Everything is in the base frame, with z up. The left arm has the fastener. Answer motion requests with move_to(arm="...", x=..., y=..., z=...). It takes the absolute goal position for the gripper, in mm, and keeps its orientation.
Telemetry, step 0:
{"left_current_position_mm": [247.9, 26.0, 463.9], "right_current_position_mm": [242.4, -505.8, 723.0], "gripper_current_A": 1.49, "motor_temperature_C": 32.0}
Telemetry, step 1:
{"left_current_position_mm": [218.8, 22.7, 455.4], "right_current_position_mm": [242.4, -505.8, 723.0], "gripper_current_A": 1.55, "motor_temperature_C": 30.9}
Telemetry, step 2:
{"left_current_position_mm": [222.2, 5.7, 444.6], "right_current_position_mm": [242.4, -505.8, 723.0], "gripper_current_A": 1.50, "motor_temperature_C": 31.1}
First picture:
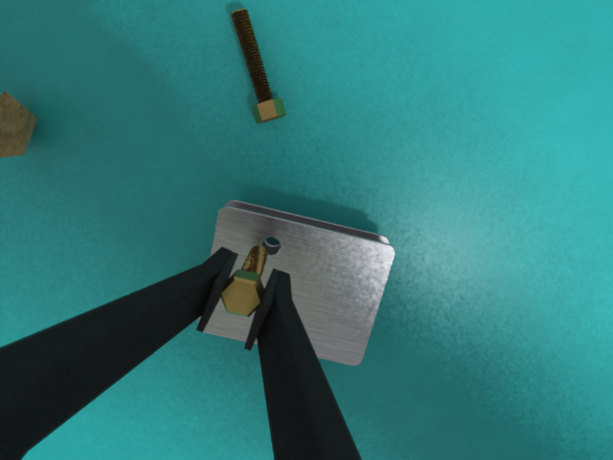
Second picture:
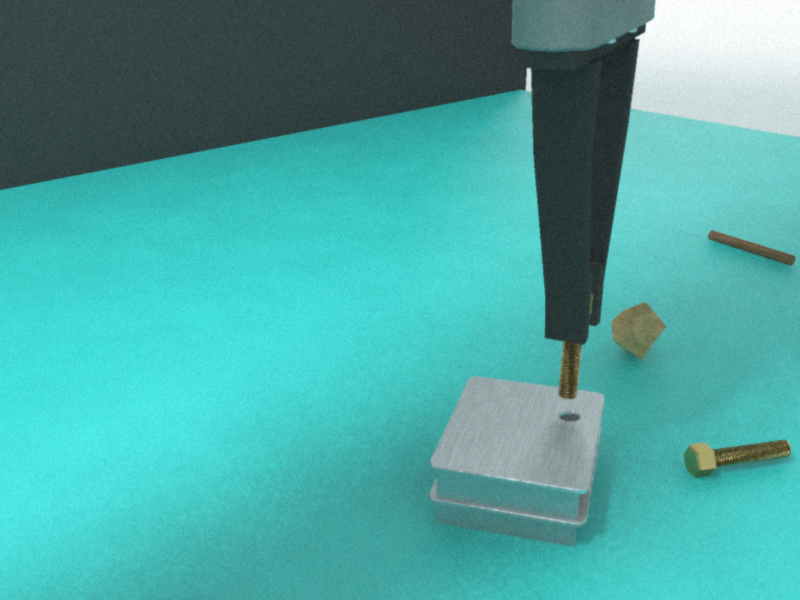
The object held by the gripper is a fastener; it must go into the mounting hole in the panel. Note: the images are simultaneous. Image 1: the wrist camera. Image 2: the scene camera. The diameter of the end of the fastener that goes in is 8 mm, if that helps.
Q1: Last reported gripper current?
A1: 1.50 A
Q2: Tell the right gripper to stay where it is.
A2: move_to(arm="right", x=242.4, y=-505.8, z=723.0)
